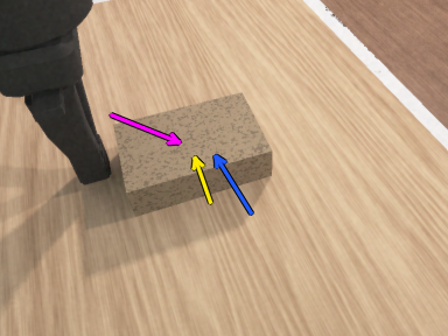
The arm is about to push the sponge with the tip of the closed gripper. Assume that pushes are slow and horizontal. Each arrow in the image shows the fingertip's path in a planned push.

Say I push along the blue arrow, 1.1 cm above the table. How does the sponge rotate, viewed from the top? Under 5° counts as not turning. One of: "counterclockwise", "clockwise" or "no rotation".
counterclockwise
